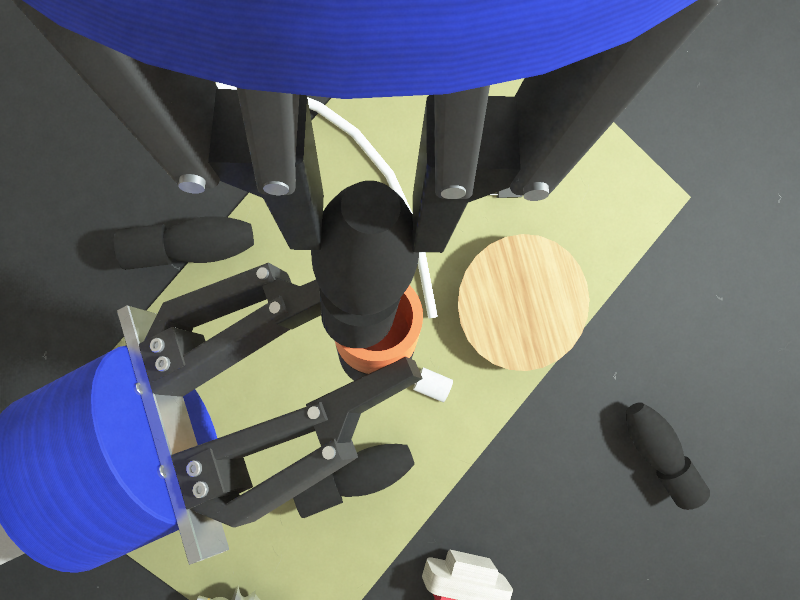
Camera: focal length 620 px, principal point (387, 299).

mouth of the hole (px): (376, 315)
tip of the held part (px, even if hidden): (357, 314)
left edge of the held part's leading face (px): (322, 314)
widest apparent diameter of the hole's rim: 73 px
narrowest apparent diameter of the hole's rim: 70 px
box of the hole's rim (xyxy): [340, 281, 412, 350]
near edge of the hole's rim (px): (377, 351)
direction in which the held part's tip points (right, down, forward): [-0.08, 0.33, 0.94]
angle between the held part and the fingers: 4 deg
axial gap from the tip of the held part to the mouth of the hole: 1.0 mm
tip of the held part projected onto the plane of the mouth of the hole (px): (357, 315)
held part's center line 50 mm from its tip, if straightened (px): (353, 264)
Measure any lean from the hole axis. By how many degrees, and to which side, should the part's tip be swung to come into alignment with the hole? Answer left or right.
3 degrees, right
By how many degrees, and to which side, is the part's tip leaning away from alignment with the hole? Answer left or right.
3 degrees, left
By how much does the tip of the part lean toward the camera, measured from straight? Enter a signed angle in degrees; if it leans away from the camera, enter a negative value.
2°
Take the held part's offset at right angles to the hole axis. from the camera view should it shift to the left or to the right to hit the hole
to the right
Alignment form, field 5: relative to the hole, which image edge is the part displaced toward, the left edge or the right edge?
Left edge
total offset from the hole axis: 6.6 mm
